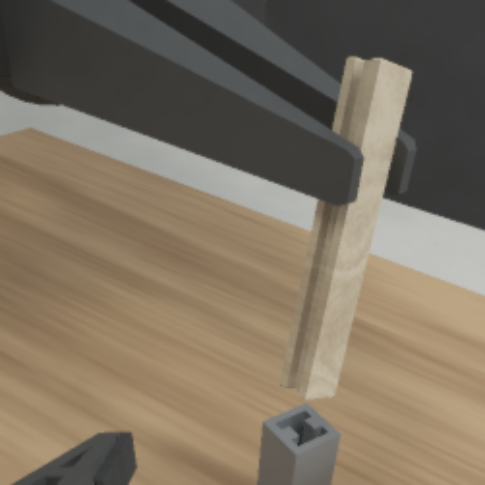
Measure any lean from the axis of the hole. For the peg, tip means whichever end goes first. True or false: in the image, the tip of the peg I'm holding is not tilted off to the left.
False
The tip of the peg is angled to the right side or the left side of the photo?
It is angled to the left side.
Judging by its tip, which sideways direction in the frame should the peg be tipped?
Right
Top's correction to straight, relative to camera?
20° toward the camera.
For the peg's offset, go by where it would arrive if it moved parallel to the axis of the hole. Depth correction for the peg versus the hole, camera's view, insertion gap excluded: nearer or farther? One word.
farther
